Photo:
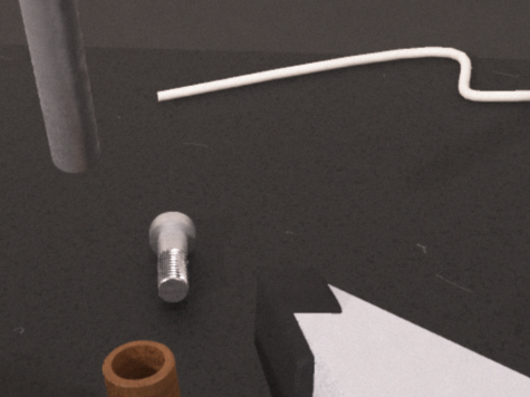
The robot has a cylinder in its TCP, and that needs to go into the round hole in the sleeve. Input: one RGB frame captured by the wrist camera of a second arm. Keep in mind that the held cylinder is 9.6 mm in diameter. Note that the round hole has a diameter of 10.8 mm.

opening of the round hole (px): [138, 362]
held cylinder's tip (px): [76, 154]
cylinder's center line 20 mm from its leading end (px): [62, 81]
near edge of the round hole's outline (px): [141, 379]
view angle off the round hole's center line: 51°
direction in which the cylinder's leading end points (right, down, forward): [0.08, 0.62, 0.78]
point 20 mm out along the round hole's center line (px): [122, 280]
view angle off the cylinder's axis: 43°
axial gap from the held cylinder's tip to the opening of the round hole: 37 mm
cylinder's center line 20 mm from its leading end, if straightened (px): [57, 61]
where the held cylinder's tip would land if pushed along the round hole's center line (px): [105, 303]

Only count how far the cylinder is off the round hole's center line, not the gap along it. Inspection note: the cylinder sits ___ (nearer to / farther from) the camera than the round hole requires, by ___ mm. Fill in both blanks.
Farther from, 22 mm

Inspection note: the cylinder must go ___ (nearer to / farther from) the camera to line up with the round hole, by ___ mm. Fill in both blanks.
Nearer to, 22 mm

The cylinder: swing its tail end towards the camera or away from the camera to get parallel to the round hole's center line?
away
